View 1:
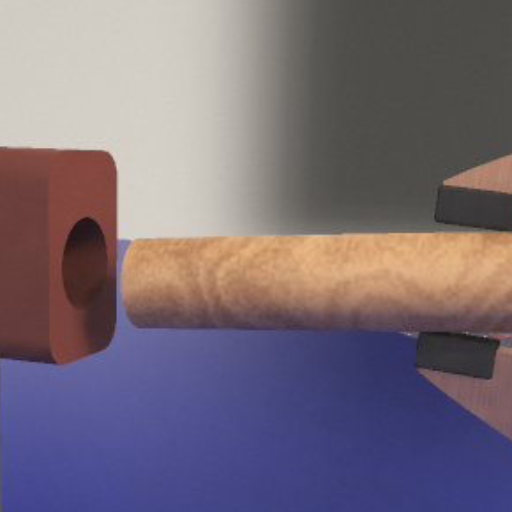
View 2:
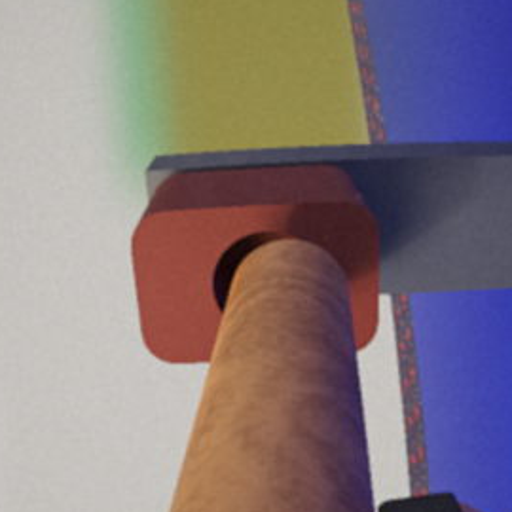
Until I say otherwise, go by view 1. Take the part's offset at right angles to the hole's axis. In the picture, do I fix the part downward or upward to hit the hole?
Fix it upward in the picture.

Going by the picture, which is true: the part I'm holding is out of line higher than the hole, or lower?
lower

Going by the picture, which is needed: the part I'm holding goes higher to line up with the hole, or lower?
higher

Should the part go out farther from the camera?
No

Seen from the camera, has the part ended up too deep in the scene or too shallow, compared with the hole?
Too deep

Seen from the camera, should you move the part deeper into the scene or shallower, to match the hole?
Shallower

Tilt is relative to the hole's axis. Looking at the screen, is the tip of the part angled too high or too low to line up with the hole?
Too low
